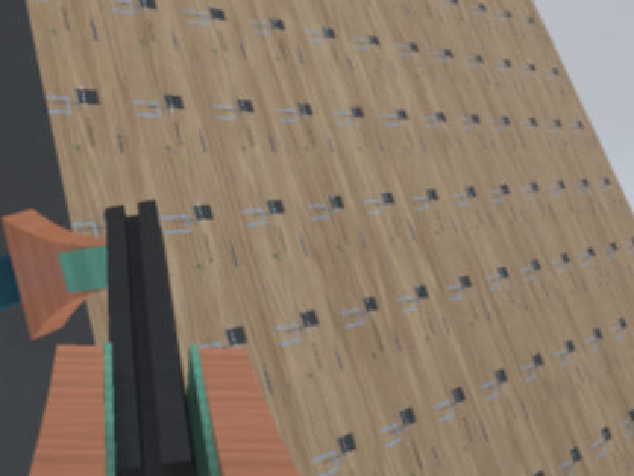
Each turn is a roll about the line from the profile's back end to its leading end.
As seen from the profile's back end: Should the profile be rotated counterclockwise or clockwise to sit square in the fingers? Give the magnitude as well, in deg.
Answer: clockwise, 12 degrees
